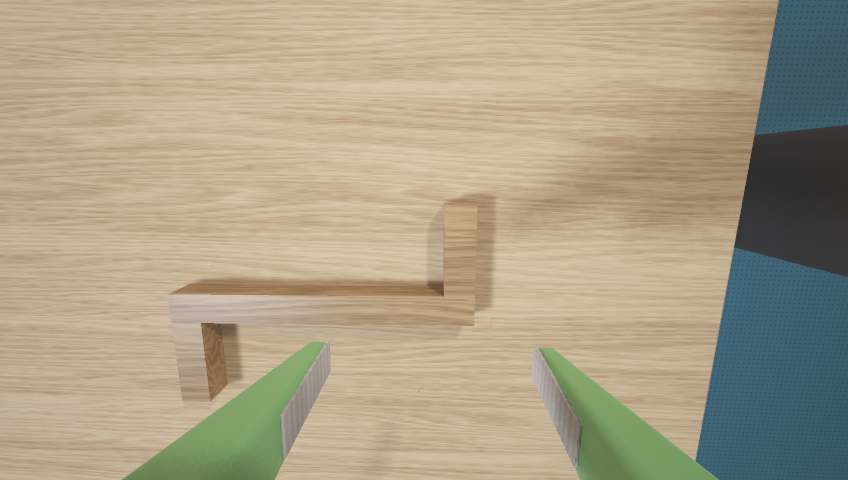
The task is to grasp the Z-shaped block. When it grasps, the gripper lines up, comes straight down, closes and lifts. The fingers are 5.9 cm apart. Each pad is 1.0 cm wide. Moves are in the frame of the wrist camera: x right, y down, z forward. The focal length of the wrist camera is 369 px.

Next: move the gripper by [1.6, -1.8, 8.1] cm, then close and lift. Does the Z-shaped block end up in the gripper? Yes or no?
No
